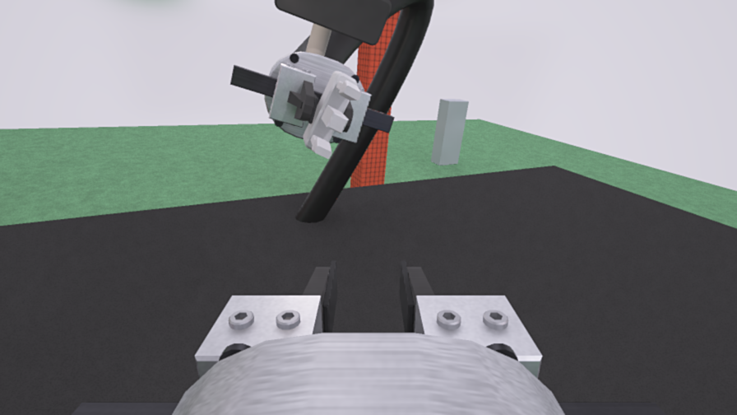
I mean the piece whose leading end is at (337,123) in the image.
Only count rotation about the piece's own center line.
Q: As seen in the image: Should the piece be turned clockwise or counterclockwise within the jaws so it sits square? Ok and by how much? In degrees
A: Counterclockwise, 10 degrees
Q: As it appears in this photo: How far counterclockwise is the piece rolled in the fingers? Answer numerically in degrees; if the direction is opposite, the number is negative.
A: -10
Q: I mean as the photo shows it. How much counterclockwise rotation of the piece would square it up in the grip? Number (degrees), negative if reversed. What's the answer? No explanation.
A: 10
